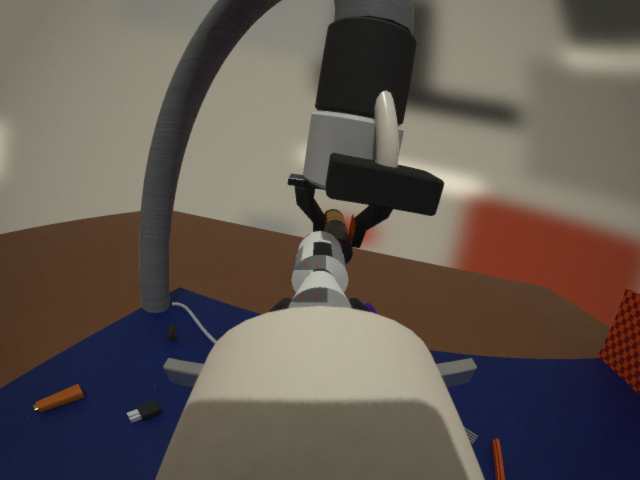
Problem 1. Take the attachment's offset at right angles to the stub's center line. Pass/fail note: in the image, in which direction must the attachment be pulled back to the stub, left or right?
Right
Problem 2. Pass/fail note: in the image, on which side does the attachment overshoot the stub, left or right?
Left
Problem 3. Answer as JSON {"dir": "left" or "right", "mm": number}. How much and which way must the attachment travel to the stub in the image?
{"dir": "right", "mm": 13.4}
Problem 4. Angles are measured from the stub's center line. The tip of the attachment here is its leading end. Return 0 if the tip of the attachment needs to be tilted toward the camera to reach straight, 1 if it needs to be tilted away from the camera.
1
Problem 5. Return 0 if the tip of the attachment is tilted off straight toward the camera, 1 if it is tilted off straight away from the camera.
0
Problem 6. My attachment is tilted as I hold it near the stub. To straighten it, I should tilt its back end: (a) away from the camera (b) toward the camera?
b
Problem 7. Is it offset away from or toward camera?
Toward
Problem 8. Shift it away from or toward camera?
Away
